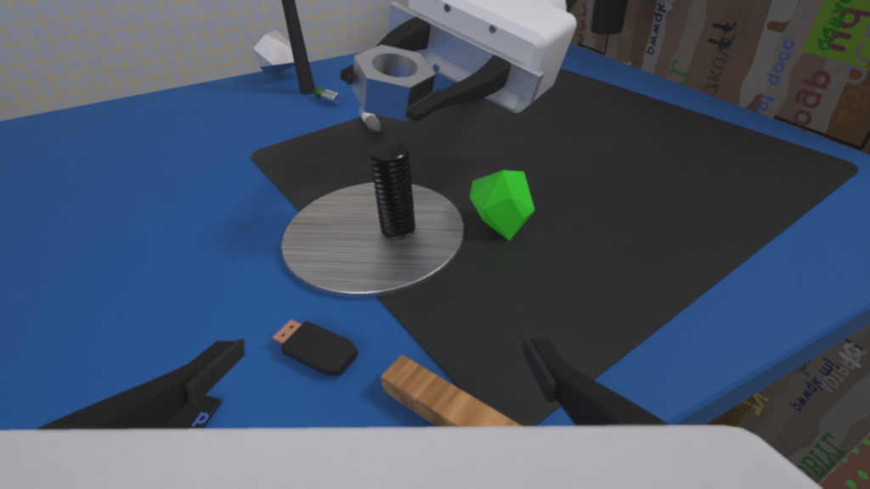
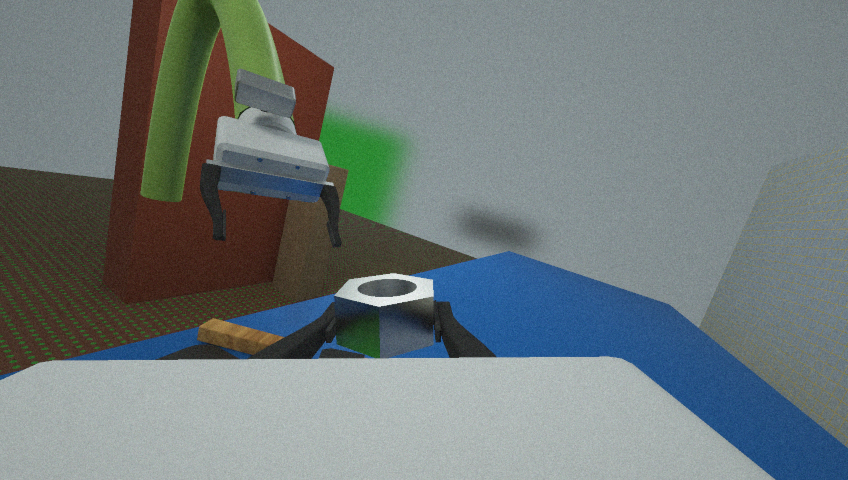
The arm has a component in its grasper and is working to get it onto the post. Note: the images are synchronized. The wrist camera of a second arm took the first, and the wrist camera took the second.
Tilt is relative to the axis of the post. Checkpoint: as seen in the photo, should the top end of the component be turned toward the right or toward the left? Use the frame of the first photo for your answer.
left

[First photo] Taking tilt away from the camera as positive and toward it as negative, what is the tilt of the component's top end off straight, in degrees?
-11°

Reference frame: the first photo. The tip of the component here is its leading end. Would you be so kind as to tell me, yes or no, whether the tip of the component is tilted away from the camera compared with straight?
Yes

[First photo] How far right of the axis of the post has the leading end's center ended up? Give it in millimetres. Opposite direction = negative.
5

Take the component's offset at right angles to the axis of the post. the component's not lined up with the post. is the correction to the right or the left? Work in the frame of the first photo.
to the left

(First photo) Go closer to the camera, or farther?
Closer.

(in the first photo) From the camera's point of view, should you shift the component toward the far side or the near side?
The near side

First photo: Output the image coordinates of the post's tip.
(388, 149)

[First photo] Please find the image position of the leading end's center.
(391, 98)

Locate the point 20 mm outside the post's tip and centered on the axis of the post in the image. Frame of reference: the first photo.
(385, 117)

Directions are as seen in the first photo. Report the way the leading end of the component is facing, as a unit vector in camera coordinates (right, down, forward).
[-0.17, 0.66, 0.73]

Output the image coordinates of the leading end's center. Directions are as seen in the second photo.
(388, 332)

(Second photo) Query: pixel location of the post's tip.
(374, 381)

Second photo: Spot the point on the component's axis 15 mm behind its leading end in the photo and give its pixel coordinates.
(387, 299)

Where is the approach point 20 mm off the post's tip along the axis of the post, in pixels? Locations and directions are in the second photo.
(385, 342)

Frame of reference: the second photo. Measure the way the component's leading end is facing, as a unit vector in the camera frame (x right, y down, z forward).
[0.00, 0.99, 0.16]

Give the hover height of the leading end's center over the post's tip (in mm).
29

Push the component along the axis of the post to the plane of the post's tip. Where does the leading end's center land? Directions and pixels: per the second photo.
(372, 390)

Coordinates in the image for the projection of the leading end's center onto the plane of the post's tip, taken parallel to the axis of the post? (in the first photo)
(396, 144)

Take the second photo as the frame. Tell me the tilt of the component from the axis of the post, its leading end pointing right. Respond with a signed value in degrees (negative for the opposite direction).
15

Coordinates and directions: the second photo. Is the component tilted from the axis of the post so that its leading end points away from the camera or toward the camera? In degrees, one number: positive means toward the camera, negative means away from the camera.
0
